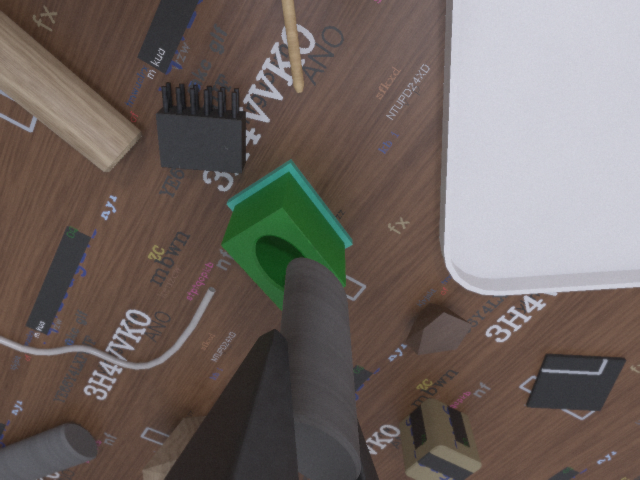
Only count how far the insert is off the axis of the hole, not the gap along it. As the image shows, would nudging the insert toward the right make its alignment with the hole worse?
Yes
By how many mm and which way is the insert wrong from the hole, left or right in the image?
12.5 mm right
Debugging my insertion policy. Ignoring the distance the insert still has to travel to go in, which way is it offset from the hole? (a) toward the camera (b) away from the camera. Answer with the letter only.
a
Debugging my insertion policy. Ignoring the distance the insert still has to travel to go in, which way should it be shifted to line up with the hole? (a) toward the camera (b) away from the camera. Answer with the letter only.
b
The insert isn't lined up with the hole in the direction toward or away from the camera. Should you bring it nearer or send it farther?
Farther
